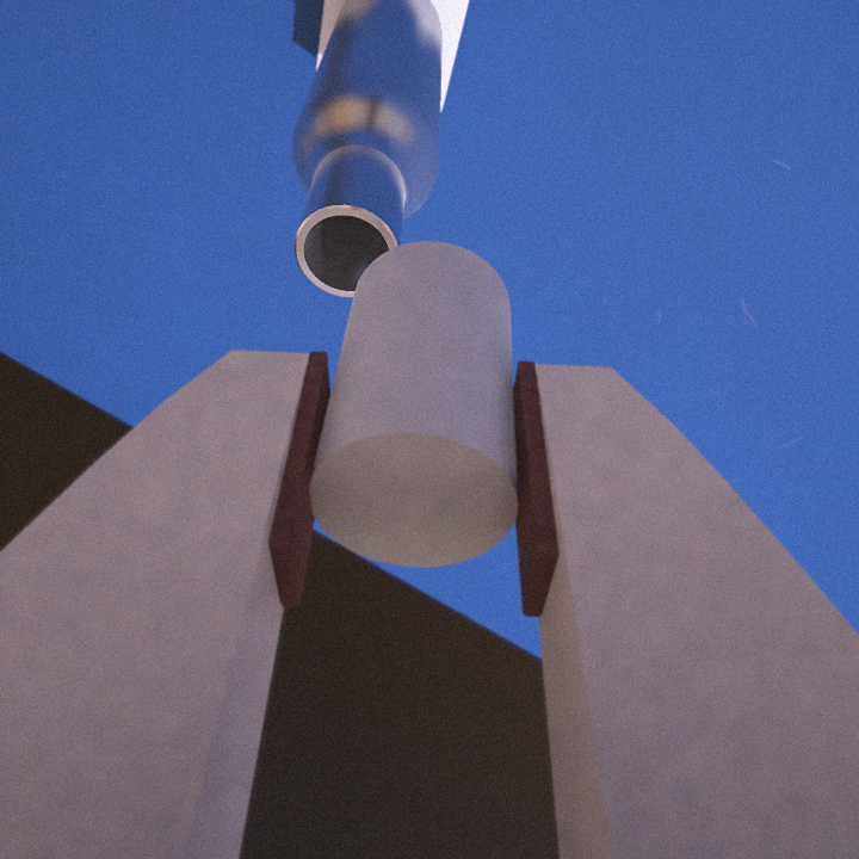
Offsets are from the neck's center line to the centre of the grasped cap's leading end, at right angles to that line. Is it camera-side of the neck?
Yes.

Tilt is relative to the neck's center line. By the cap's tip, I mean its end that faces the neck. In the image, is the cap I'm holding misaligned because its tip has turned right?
Yes

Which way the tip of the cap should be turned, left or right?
It should be turned to the left.

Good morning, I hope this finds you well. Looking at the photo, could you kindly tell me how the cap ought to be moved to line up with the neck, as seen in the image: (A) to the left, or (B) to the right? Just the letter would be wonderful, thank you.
A

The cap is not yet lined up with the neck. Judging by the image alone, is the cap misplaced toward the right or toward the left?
Toward the right
